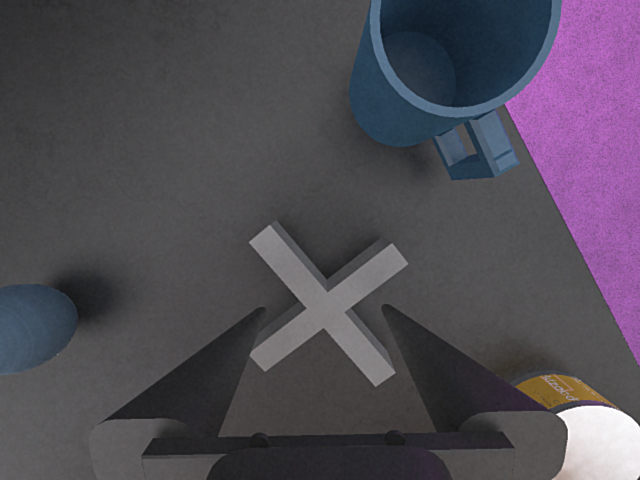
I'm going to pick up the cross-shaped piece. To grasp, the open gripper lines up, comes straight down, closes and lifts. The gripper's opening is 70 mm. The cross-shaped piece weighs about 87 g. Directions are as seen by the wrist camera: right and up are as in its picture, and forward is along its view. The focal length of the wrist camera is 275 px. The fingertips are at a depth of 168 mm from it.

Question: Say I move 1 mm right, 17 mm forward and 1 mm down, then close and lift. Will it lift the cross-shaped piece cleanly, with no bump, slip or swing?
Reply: Yes

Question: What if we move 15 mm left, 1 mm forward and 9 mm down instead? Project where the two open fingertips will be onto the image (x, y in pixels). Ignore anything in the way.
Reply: (242, 325) and (356, 323)

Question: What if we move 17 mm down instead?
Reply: (266, 337) and (381, 335)

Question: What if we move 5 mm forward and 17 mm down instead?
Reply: (268, 335) and (379, 332)

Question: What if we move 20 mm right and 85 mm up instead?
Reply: (299, 171) and (414, 168)

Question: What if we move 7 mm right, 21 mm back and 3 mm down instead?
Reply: (270, 326) and (402, 323)

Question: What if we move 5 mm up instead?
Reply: (266, 303) and (381, 300)
